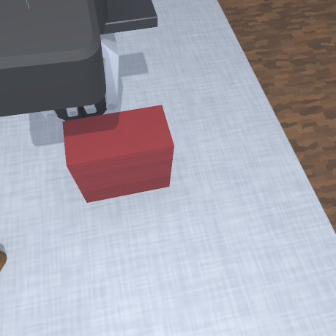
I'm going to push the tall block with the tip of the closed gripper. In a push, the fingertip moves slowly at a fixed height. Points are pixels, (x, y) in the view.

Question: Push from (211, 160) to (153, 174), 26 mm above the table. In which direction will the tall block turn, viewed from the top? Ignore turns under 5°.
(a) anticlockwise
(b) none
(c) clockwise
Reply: c
